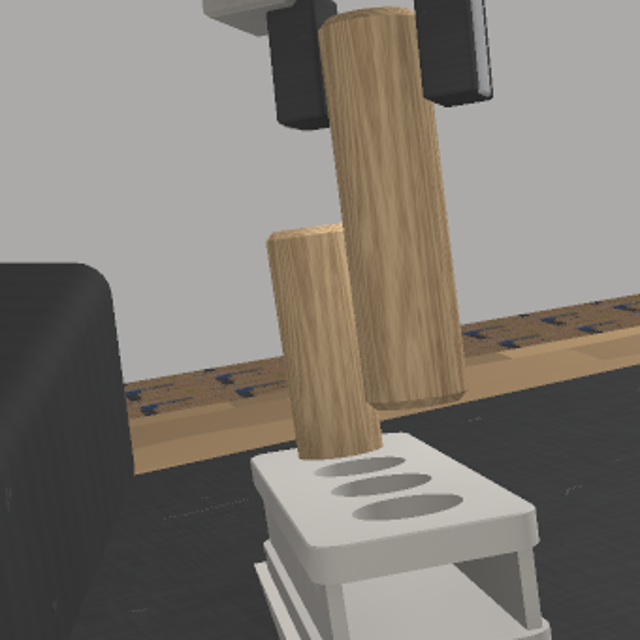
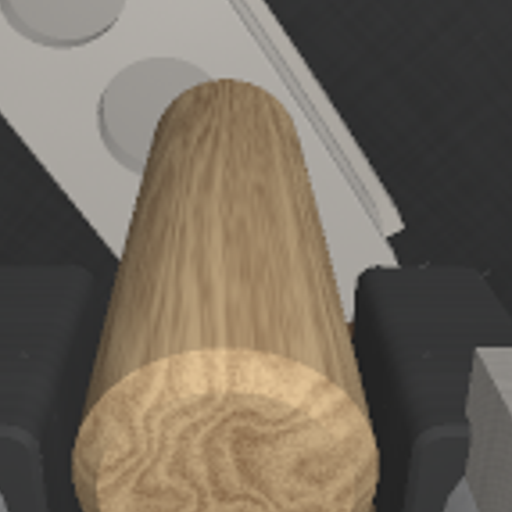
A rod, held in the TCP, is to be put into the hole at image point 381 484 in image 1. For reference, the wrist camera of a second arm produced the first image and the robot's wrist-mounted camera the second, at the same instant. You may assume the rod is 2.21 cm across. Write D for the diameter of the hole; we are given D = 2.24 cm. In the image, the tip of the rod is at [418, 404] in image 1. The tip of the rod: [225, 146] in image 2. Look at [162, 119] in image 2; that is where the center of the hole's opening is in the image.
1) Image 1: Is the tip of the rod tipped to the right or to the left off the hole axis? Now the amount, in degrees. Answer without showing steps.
Left, 0.7 deg

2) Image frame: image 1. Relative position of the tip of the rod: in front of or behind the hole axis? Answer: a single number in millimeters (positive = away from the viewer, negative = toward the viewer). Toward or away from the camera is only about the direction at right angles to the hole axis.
-3.5

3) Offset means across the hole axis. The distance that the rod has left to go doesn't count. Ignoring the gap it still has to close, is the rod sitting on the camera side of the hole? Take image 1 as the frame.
Yes

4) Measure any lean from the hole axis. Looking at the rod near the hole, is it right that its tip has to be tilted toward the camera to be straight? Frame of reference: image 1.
No

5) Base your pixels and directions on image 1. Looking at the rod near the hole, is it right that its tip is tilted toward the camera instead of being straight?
Yes
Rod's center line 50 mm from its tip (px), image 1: [388, 169]
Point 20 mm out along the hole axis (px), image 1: [368, 394]
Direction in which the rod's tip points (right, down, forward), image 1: [0.12, 0.98, 0.13]
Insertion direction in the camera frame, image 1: [0.13, 0.98, 0.16]
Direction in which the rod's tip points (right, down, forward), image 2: [0.00, -0.55, 0.84]
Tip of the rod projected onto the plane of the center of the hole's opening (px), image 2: [225, 113]
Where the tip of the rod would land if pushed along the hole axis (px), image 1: [428, 480]

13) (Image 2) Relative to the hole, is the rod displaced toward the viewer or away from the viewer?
Toward the viewer

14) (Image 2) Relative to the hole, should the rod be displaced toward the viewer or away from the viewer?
Away from the viewer
